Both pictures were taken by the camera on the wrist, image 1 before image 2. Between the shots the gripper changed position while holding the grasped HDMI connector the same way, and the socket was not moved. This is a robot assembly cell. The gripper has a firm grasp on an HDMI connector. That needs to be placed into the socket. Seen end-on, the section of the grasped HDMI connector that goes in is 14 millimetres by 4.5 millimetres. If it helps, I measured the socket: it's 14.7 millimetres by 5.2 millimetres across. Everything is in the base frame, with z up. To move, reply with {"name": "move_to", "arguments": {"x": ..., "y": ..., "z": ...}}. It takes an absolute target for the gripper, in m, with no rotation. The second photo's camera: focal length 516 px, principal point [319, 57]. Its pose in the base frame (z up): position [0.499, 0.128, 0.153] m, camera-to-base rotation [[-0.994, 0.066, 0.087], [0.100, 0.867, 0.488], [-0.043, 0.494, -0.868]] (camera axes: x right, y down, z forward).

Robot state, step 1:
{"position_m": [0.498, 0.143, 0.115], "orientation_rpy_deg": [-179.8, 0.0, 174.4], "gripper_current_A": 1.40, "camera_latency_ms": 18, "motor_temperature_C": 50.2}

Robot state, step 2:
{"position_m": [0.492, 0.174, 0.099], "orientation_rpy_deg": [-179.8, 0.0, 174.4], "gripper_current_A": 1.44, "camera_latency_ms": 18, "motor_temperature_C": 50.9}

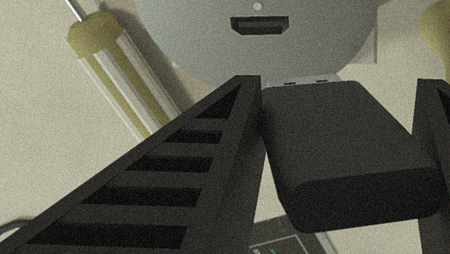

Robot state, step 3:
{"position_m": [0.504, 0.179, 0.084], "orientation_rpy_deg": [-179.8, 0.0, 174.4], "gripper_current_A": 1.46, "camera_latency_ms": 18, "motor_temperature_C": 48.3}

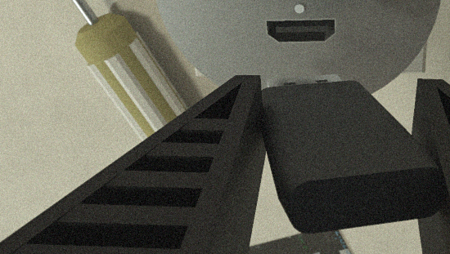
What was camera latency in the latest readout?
18 ms
